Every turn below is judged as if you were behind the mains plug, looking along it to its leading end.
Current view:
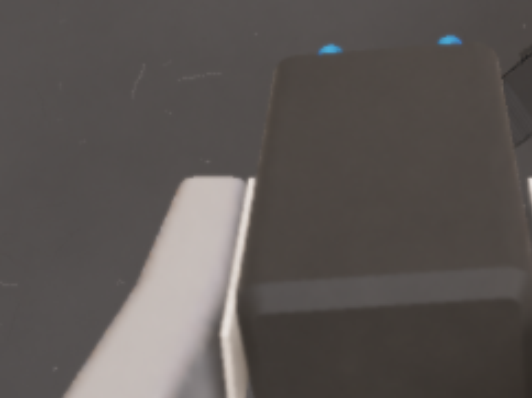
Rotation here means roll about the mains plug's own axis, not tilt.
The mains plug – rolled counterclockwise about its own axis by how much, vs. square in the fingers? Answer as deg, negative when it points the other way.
5
